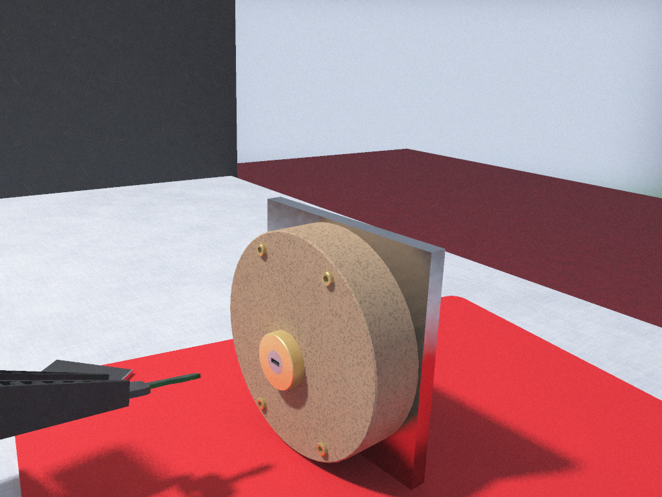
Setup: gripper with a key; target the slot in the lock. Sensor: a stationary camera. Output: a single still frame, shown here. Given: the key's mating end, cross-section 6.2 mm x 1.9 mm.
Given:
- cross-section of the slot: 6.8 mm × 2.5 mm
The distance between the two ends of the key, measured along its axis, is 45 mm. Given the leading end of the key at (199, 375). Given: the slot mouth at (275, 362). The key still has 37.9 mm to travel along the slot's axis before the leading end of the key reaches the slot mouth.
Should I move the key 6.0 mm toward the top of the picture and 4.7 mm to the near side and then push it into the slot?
No. That move goes the wrong way. Swing the key's back end 7° toward the bottom of the picture and 5° to the near side, pivoting on its leading end. Twist it 17° clockwise, as seen from its back end. Shift the key 6.0 mm toward the bottom of the picture and 4.7 mm to the near side. Then guide it straight in.

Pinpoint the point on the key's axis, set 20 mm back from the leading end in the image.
(157, 384)

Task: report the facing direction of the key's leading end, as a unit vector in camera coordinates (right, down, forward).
[0.84, -0.08, 0.54]

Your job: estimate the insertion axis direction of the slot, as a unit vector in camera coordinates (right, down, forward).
[0.76, -0.17, 0.63]

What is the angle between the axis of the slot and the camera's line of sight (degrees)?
59

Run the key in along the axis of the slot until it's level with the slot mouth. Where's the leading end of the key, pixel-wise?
(266, 352)

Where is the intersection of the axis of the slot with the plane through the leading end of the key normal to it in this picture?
(207, 386)

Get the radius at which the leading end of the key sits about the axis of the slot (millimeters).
7.6
